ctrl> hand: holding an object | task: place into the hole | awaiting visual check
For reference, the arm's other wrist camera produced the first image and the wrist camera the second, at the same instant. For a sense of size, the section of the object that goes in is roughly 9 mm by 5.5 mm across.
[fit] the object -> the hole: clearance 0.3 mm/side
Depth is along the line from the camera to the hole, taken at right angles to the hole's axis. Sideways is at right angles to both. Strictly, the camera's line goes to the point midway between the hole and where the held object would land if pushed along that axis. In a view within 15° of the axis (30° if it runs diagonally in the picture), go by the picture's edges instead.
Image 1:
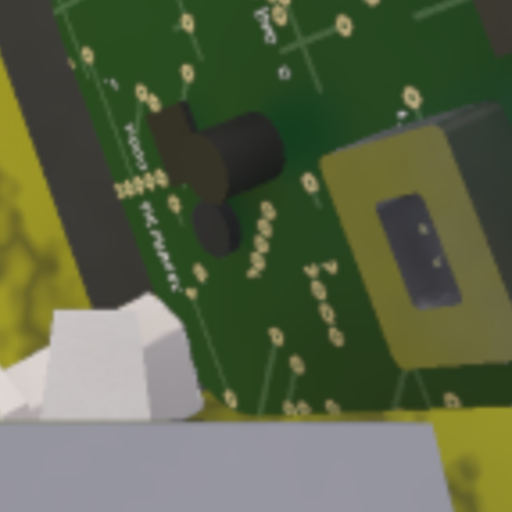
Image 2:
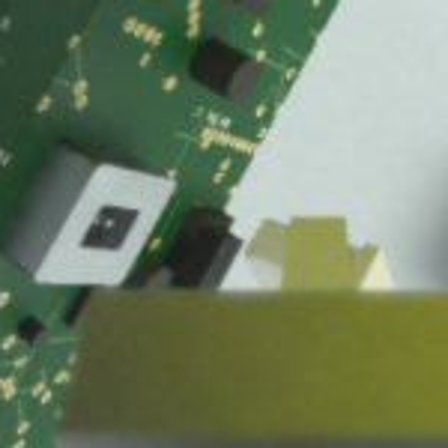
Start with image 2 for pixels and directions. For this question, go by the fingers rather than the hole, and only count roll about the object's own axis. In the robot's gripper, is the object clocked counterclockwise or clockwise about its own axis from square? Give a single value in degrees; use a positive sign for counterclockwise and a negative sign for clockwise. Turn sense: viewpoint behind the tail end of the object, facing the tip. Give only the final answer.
13
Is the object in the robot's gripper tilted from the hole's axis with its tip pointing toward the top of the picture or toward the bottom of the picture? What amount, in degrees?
Down, 12°
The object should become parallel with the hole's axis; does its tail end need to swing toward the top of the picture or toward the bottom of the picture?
Down
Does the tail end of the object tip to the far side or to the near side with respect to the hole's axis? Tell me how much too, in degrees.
Near side, 8°
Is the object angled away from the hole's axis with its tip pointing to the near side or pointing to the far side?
Far side
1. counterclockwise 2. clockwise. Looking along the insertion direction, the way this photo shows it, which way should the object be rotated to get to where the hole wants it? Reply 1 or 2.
1
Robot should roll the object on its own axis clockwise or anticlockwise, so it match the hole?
anticlockwise
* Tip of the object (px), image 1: x=177, y=349
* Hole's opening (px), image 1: x=417, y=252
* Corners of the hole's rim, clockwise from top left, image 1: x=372, y=202, x=421, y=191, x=465, y=304, x=414, y=310
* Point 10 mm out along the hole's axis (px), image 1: x=333, y=295
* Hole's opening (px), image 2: x=110, y=228
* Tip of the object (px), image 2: x=263, y=255
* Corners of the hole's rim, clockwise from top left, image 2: x=101, y=203, x=142, y=210, x=119, y=251, x=77, y=247
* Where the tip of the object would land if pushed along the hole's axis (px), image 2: x=141, y=174
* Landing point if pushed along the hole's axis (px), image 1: x=357, y=261
